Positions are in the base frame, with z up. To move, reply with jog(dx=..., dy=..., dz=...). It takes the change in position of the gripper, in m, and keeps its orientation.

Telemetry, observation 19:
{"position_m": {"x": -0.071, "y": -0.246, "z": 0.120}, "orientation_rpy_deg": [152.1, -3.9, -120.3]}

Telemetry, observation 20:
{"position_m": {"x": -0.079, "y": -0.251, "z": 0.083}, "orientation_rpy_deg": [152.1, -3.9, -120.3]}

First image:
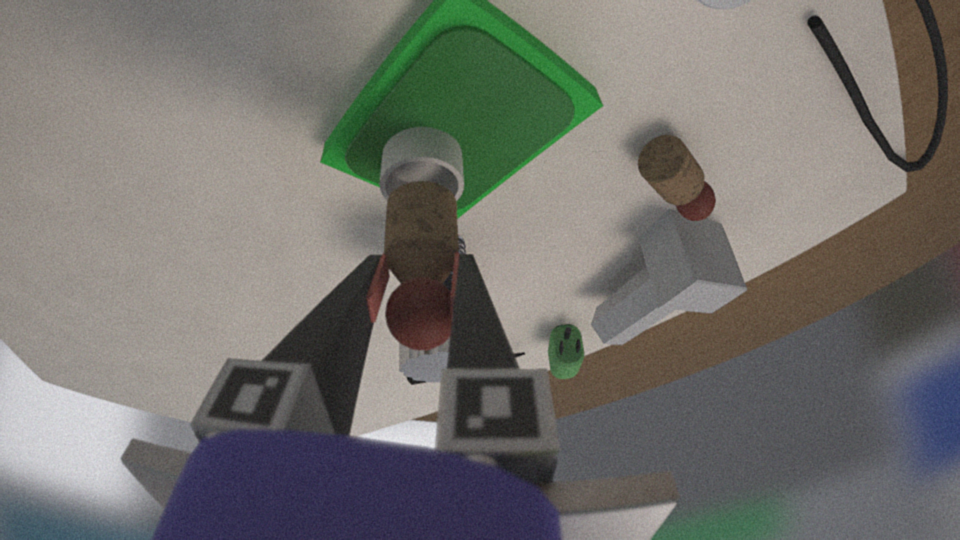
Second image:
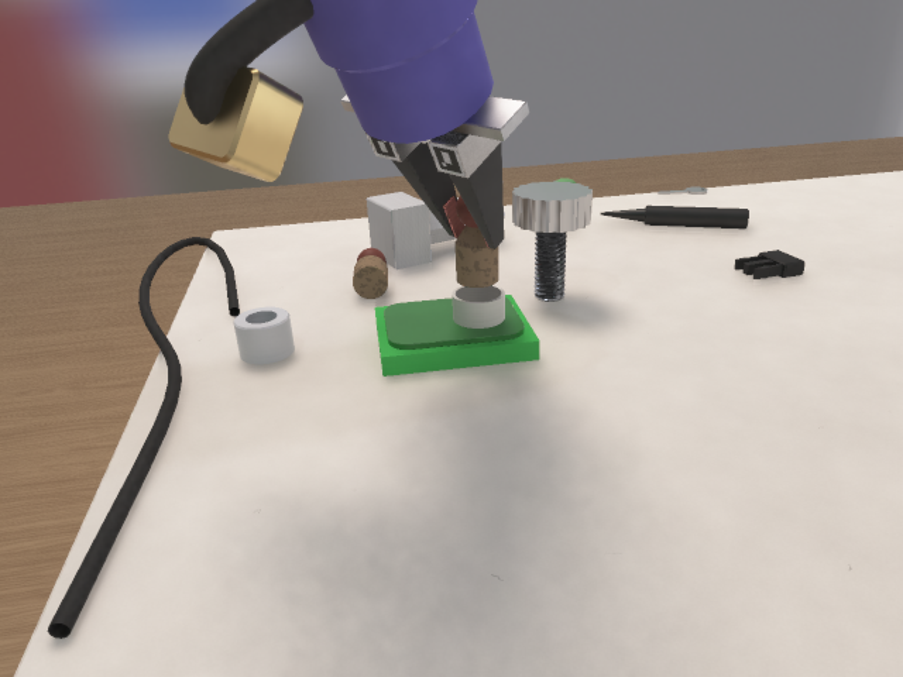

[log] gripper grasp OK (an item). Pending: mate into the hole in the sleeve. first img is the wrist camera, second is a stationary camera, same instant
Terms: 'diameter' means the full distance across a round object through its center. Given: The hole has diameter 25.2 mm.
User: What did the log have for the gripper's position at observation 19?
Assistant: {"x": -0.071, "y": -0.246, "z": 0.120}
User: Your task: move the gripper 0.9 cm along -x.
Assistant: jog(dx=-0.009, dy=0.000, dz=0.000)
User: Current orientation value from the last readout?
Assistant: [152.1, -3.9, -120.3]
